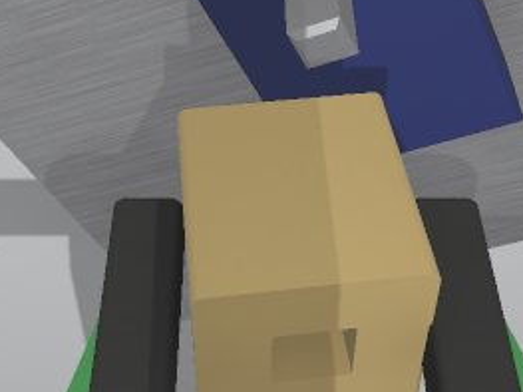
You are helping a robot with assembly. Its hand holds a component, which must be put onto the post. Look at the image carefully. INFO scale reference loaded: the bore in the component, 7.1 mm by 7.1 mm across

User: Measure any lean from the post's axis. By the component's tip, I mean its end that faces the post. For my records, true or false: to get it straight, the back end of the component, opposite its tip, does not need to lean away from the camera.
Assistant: False
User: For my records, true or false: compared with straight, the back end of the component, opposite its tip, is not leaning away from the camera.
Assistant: True
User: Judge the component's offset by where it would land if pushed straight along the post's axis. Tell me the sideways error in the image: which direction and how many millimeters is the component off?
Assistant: Left, 6 mm
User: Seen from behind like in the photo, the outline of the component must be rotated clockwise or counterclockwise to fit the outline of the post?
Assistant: counterclockwise
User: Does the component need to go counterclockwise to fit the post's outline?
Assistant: Yes
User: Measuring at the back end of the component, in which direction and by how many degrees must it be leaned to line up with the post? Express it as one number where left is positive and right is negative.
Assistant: +7°
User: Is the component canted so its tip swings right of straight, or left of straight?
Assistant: Left
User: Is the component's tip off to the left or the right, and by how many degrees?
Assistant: The left, 7°
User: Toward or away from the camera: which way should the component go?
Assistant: Toward the camera
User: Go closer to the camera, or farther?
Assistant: Closer.
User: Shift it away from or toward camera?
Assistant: Toward
